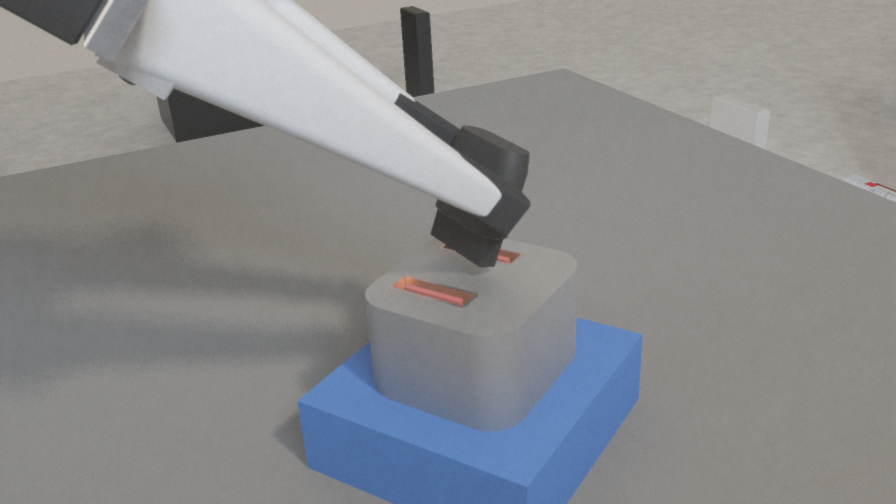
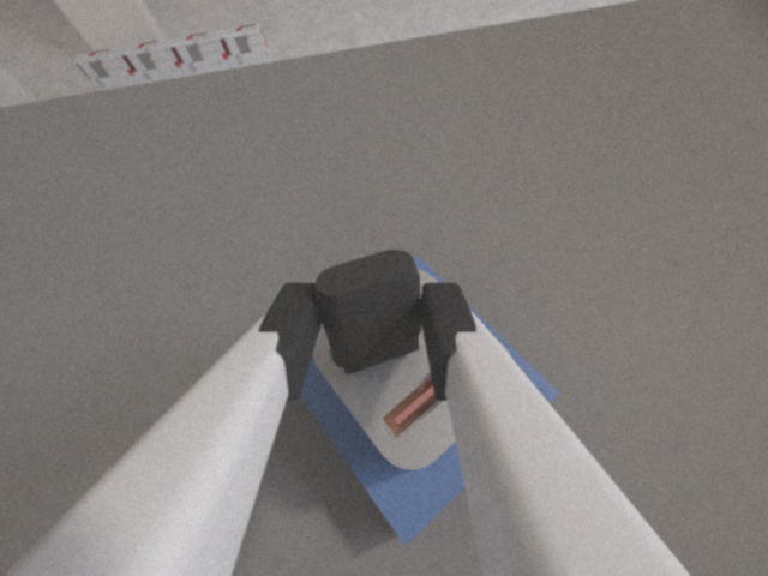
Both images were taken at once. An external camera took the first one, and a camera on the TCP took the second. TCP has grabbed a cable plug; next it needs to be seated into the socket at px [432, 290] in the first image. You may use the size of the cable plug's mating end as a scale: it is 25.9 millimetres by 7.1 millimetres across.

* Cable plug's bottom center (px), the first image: [461, 250]
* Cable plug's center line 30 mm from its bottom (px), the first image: [487, 164]
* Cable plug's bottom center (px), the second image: [380, 354]
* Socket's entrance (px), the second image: [420, 400]
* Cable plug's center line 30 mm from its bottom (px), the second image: [369, 293]
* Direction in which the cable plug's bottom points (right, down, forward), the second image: [0.10, 0.71, 0.70]
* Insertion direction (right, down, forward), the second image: [0.09, 0.42, 0.90]
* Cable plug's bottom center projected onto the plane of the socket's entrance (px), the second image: [381, 358]
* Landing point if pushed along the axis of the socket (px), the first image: [462, 264]
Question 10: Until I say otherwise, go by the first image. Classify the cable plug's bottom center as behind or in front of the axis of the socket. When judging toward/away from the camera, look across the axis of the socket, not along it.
Behind
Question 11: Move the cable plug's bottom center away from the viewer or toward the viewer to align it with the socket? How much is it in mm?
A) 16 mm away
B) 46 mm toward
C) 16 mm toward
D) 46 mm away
C
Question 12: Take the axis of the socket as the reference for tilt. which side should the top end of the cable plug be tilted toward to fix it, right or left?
left
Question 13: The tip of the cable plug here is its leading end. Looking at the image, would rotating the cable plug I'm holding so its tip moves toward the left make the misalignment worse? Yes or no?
Yes
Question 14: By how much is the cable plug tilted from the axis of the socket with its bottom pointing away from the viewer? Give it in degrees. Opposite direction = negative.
-7
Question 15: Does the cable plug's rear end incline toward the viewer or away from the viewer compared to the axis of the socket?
Away
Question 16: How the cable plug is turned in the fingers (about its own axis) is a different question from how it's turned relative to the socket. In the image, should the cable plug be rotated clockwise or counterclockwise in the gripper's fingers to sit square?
clockwise
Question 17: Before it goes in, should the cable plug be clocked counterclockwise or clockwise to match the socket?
counterclockwise
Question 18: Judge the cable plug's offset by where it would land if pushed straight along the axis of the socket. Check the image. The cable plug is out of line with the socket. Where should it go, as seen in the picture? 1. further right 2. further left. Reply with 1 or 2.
2
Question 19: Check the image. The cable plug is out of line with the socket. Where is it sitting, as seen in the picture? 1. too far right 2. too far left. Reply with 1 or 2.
1
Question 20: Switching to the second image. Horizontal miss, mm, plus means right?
-13 mm
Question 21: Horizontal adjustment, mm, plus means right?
13 mm
